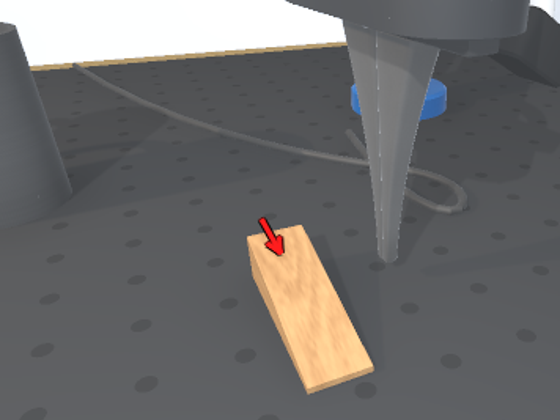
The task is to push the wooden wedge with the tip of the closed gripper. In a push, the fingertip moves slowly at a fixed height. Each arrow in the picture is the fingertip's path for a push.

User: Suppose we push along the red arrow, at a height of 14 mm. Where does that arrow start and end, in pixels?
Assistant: From (262, 220) to (279, 252)

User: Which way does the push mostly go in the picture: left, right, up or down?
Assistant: down

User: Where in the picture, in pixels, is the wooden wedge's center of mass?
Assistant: (297, 290)

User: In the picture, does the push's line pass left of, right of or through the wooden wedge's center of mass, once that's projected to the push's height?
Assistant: Through it

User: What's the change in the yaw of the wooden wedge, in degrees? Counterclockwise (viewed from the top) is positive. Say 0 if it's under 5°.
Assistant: 0
